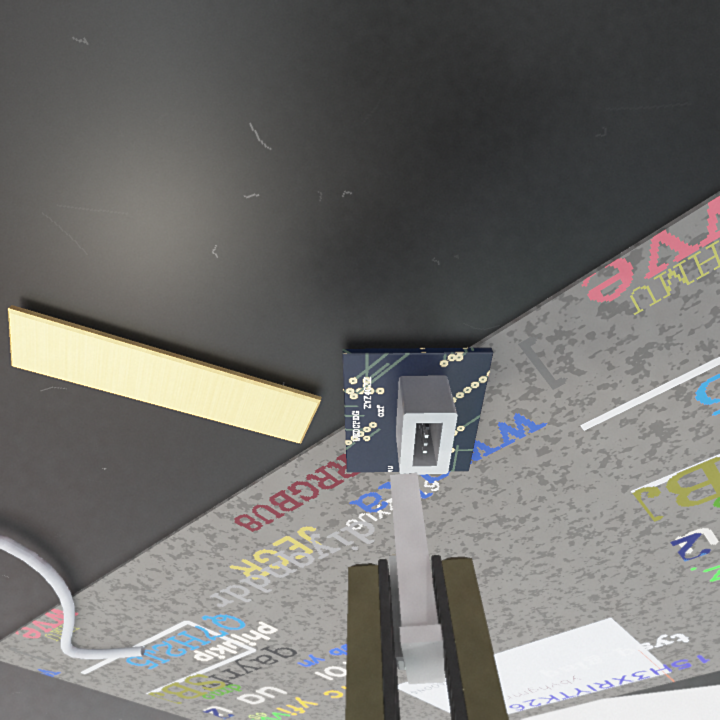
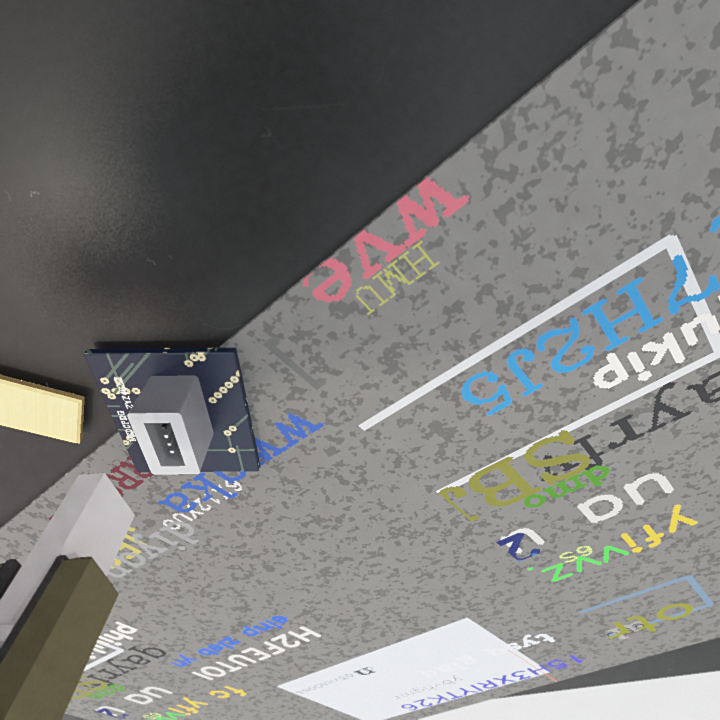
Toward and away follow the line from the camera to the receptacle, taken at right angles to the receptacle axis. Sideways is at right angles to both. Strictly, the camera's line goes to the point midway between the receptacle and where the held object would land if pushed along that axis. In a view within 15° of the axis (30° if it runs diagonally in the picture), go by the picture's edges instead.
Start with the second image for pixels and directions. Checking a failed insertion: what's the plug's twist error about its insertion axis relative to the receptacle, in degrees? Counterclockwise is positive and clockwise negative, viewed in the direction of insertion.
7°
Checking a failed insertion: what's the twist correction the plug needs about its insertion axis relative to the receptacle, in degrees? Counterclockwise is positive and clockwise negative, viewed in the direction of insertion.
-7°
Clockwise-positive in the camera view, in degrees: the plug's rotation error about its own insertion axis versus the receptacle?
-7°
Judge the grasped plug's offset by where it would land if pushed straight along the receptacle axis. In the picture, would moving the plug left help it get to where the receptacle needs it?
No
